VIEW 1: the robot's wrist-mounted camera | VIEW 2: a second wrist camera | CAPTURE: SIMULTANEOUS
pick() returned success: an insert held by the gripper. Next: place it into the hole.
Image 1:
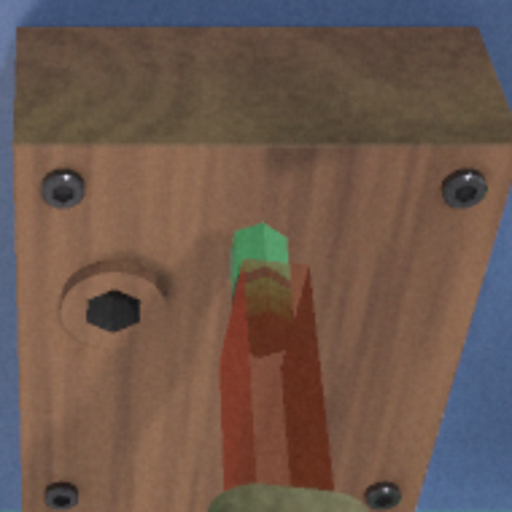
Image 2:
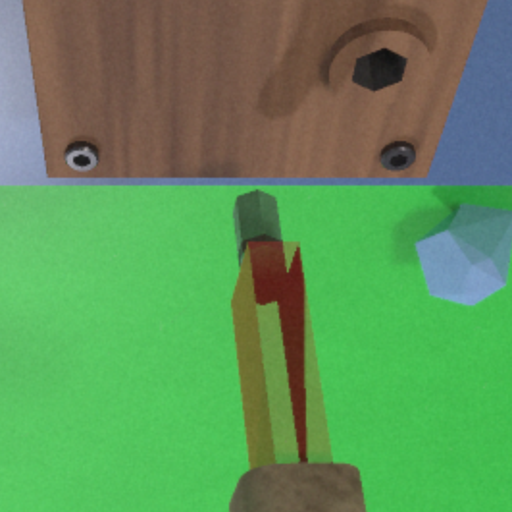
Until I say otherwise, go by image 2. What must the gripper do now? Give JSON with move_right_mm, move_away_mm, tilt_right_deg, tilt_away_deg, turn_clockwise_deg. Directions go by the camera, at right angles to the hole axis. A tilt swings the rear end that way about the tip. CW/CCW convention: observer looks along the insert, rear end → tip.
{"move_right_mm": 17.8, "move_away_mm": -13.5, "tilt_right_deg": -3, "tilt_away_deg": -3, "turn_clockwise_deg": -5}
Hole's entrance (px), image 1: (113,311)
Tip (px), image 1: (257,244)
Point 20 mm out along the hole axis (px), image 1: (119,438)
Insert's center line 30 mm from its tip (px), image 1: (272,450)
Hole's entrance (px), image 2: (379,70)
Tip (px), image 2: (254,203)
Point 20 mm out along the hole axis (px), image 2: (398,194)
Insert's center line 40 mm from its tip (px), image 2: (290,478)
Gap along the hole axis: 7.3 mm
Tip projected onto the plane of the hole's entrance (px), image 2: (251,162)
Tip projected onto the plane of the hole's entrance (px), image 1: (250,201)
